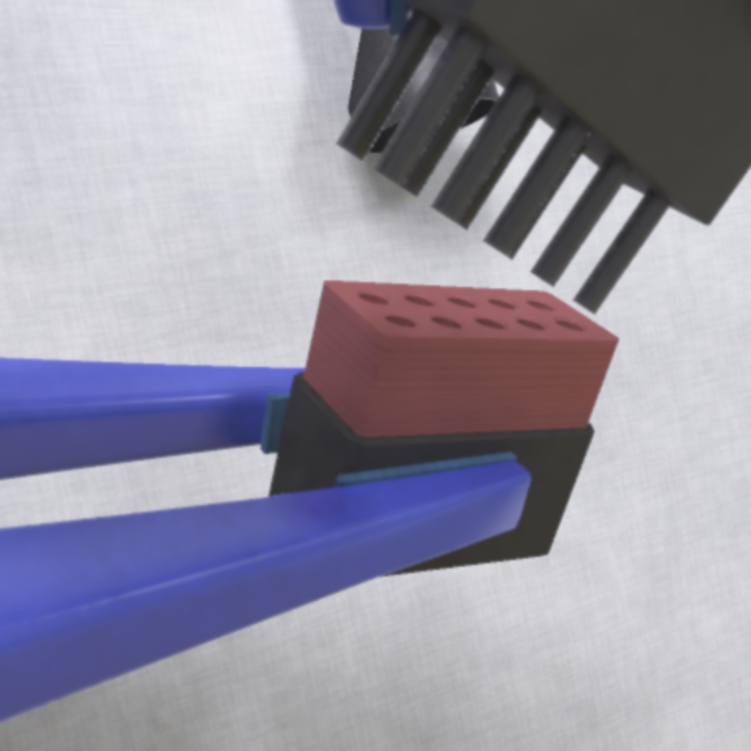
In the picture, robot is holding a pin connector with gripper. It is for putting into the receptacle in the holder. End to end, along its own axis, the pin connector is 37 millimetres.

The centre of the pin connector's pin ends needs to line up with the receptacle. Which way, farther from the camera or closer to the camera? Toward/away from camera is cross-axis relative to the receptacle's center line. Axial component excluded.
Farther
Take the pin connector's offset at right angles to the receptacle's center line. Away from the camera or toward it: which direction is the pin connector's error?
Toward the camera.
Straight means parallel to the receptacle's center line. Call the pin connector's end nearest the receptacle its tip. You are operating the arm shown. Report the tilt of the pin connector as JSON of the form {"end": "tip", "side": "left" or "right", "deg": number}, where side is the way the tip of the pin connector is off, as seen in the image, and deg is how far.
{"end": "tip", "side": "left", "deg": 17.3}
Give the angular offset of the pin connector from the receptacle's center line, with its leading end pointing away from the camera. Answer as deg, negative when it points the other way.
-13.7
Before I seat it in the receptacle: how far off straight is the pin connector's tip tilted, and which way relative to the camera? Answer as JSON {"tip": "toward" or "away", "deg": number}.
{"tip": "toward", "deg": 13.7}
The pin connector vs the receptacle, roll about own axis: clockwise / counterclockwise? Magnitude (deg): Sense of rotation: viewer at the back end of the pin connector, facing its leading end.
Clockwise, 0.6°
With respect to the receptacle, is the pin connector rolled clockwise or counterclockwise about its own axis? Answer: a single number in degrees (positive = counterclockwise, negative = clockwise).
-0.6
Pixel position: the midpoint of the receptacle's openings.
(476, 310)
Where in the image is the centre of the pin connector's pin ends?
(474, 235)
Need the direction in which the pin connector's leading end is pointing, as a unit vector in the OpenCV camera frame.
[-0.53, 0.81, 0.25]
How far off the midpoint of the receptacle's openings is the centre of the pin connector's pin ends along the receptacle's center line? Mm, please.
21 mm
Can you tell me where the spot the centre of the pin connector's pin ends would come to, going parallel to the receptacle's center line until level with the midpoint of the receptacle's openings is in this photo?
(424, 411)
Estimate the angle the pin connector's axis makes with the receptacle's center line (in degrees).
21.9°
